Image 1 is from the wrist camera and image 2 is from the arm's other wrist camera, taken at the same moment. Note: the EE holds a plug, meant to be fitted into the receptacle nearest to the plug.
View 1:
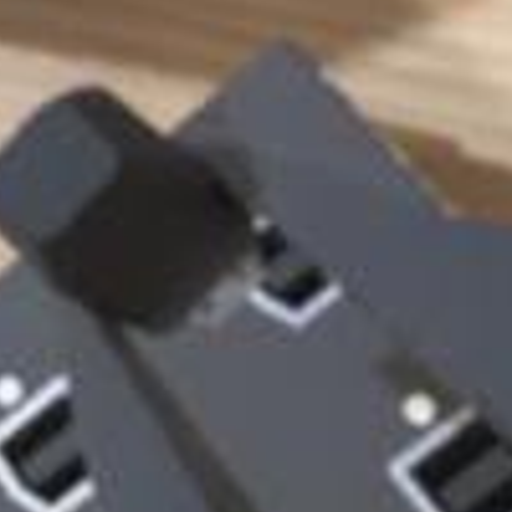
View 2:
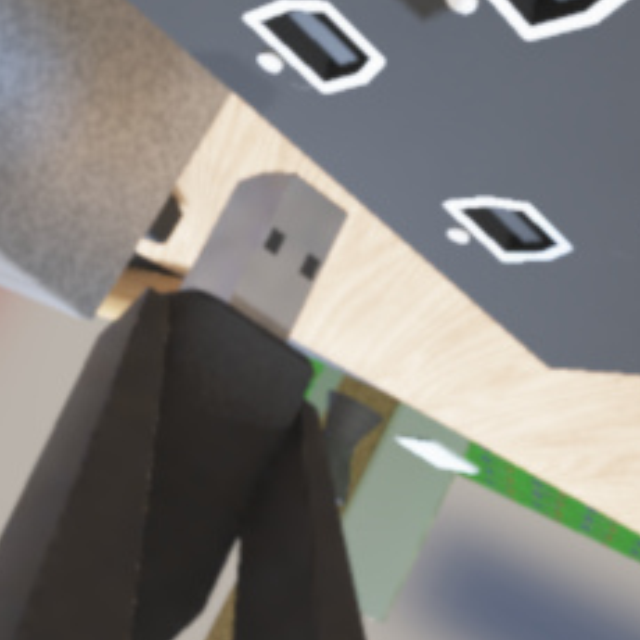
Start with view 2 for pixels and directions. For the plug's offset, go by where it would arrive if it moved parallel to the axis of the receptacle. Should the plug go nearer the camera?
Yes
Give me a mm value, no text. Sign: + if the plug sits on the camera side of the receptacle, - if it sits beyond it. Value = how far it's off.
-2.4
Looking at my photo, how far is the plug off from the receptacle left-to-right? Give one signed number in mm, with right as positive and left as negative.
+4.3 mm
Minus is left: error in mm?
4.3 mm
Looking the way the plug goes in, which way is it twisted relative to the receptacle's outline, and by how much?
Counterclockwise, 7.1°
